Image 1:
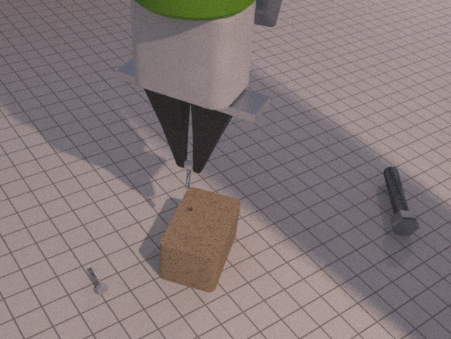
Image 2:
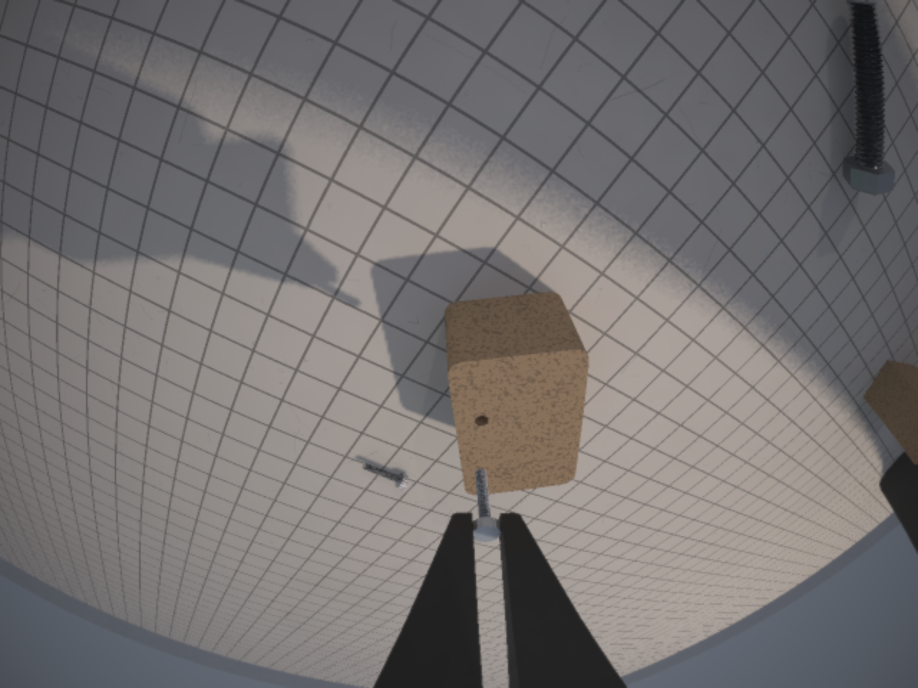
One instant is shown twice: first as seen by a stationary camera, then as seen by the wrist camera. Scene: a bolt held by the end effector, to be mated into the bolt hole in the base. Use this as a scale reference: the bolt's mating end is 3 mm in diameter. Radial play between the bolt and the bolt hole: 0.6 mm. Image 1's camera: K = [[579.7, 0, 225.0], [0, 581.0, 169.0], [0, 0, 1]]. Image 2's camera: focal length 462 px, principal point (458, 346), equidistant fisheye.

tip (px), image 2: (480, 471)
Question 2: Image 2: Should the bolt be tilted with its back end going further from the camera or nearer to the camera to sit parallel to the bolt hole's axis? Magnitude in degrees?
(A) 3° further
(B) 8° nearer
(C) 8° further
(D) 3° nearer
A
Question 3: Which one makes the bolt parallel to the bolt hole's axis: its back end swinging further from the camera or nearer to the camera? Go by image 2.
further
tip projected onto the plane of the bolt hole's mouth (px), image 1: (186, 209)
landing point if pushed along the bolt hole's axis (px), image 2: (475, 423)
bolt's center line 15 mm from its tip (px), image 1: (189, 169)
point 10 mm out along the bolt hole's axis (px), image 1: (190, 198)
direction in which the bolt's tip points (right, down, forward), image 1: [-0.09, 0.81, 0.57]
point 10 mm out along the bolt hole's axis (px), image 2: (484, 445)
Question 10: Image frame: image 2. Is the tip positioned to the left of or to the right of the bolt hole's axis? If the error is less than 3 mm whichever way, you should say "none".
none
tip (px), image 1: (187, 188)
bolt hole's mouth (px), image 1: (189, 209)
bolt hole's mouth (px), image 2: (481, 420)
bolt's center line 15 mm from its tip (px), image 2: (484, 516)
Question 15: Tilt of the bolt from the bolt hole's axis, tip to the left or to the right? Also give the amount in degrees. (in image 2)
right, 1°
